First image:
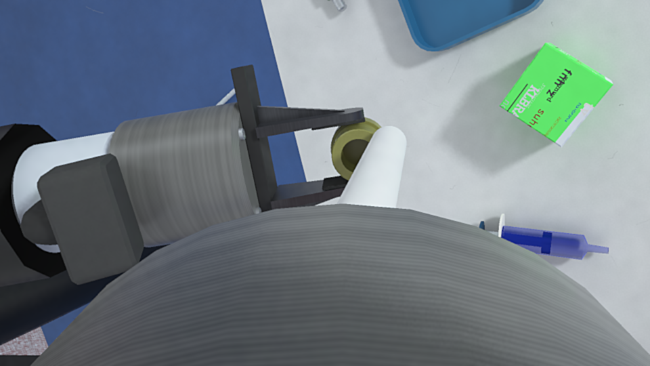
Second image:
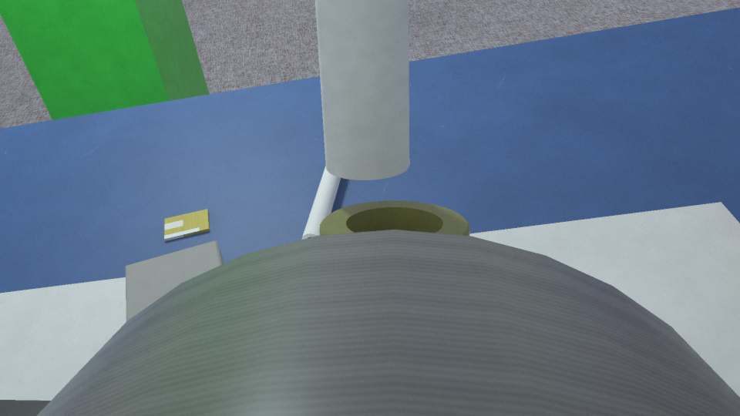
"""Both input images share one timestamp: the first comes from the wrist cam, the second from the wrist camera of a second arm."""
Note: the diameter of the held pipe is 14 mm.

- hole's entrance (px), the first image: [358, 156]
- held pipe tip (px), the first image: [388, 143]
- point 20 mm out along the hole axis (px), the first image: [357, 167]
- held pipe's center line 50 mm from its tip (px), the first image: [378, 174]
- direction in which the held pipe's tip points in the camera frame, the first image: [0.18, -0.26, 0.95]
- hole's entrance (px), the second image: [394, 222]
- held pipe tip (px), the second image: [367, 165]
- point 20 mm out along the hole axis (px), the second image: [394, 86]
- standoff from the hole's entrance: 0.0055 m
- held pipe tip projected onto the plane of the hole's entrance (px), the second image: [368, 196]
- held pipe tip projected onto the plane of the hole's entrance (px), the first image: [388, 140]
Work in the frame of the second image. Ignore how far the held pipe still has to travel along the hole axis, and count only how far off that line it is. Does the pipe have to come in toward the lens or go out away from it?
in
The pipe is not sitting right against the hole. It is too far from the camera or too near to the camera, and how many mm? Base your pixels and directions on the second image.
Too far from the camera, by 13.1 mm.
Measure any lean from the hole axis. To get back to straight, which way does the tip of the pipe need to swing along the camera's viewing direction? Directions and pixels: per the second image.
Toward the camera
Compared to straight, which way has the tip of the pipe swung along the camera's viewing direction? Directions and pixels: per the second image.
Away from the camera
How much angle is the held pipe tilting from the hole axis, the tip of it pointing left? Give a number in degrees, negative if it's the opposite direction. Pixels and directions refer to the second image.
-1
